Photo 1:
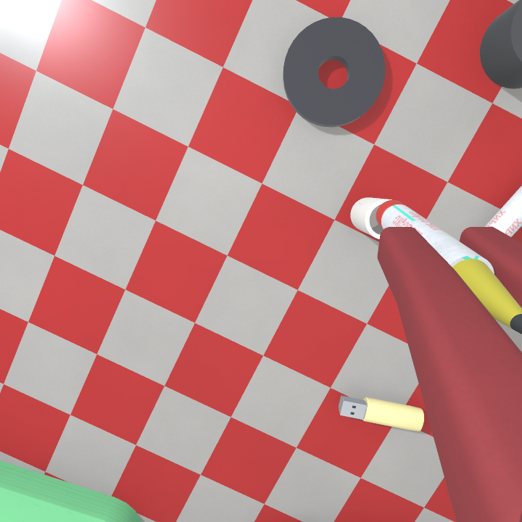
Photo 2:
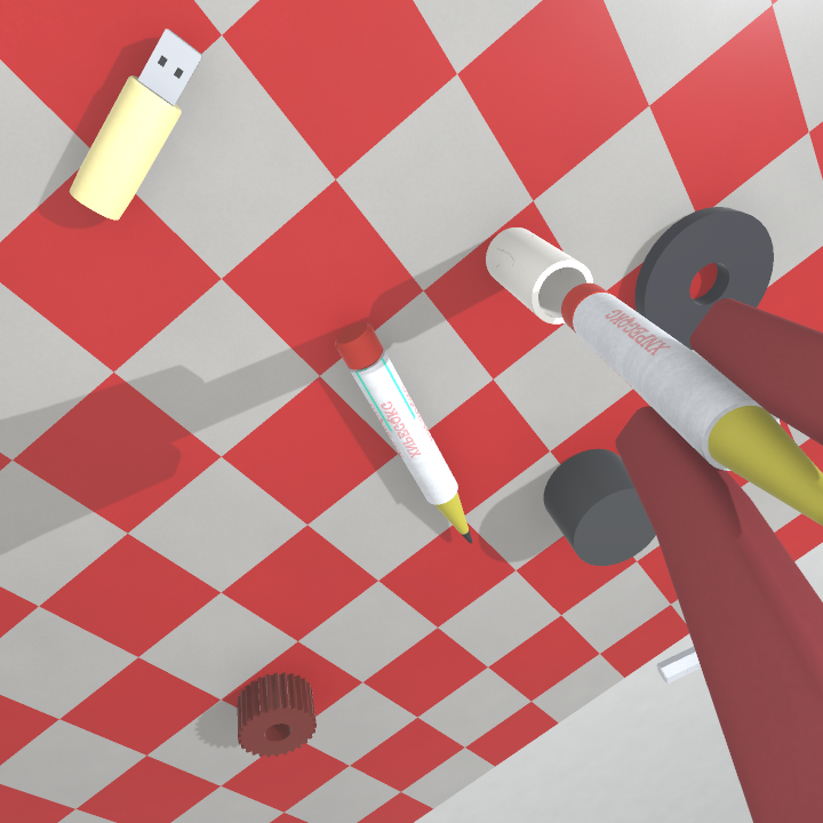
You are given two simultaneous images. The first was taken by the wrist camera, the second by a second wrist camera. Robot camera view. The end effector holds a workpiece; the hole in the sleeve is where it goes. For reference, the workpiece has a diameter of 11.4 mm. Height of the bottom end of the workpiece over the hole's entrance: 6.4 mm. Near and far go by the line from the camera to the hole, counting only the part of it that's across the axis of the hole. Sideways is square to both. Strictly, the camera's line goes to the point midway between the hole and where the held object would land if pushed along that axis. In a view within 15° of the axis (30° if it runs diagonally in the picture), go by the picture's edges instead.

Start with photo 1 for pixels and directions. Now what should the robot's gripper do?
Swing the workpiece's tail end 9° up in the image and 2° toward the camera, pivoting on its leading end. Shift the workpiece 2.5 mm down in the image and 0.7 mm away from the camera. Then guide it straight in.
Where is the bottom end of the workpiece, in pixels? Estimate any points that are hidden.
[390, 214]
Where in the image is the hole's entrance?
[385, 219]
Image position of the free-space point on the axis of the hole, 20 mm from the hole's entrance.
[401, 224]
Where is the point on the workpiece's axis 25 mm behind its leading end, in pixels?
[411, 231]
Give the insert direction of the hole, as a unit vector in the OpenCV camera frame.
[0.04, -0.17, 0.98]
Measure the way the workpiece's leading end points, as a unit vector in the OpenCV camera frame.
[0.03, -0.33, 0.94]
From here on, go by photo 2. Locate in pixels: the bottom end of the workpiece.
[583, 305]
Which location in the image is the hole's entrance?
[562, 292]
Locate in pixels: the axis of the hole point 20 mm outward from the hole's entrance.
[604, 323]
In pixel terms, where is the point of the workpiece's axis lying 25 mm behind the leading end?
[626, 341]
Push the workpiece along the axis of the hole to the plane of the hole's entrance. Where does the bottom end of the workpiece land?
[571, 296]
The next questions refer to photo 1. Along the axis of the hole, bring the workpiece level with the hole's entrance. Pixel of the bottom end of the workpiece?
[385, 213]
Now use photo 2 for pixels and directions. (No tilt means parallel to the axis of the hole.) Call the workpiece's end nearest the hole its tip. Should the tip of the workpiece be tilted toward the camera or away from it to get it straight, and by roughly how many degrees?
Toward the camera, 9°
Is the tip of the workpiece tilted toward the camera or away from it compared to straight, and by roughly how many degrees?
Away from the camera, 9°
